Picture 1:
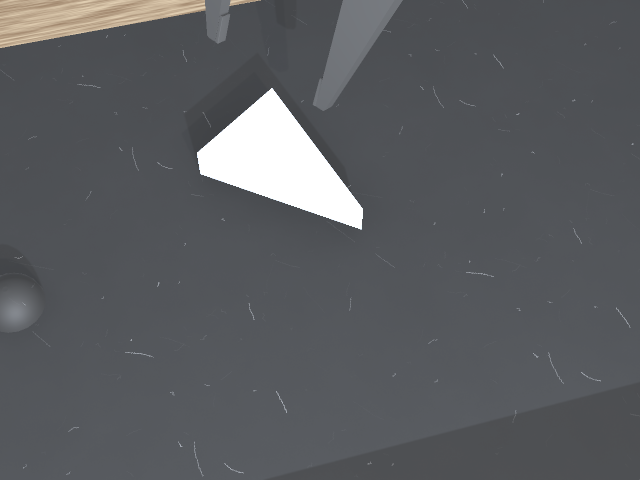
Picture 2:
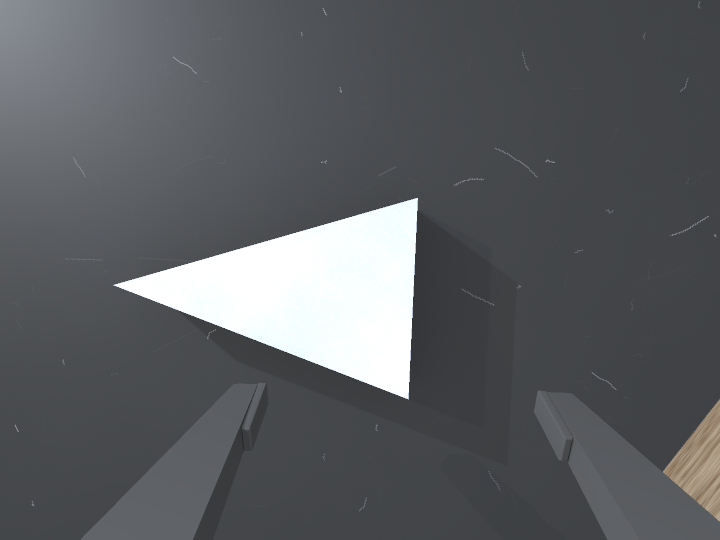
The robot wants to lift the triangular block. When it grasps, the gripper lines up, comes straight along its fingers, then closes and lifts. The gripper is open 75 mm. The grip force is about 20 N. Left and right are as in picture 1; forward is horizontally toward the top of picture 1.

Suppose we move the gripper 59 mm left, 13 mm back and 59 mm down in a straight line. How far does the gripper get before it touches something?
About 36 mm
